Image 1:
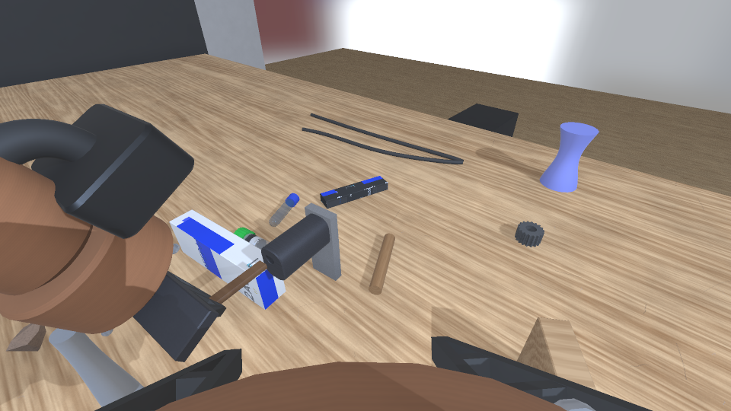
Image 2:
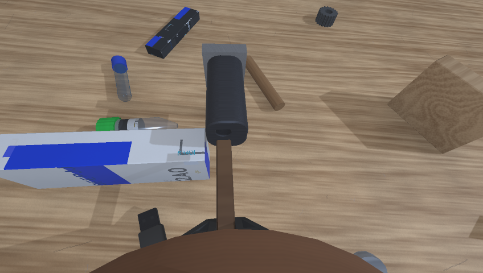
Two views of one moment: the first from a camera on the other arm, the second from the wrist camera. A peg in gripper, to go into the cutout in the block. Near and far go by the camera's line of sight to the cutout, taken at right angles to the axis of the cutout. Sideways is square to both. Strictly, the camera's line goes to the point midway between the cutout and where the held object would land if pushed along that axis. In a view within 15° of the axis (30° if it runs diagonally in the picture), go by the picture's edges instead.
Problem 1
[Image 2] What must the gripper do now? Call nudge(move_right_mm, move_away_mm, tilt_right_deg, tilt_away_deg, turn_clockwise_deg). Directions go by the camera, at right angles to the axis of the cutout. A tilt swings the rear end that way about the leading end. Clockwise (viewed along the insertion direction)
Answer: nudge(0.0, 0.0, 0, 0, 0)
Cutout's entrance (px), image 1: (269, 259)
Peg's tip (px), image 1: (263, 264)
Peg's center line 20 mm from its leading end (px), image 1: (240, 281)
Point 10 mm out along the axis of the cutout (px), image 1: (258, 267)
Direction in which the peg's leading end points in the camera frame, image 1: [0.58, -0.47, 0.66]
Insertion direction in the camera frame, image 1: [0.58, -0.48, 0.66]
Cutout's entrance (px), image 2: (223, 132)
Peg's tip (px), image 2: (223, 141)
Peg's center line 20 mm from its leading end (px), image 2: (224, 178)
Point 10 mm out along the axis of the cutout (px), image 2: (223, 148)
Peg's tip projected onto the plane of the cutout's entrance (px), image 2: (223, 132)
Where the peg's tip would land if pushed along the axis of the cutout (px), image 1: (269, 259)
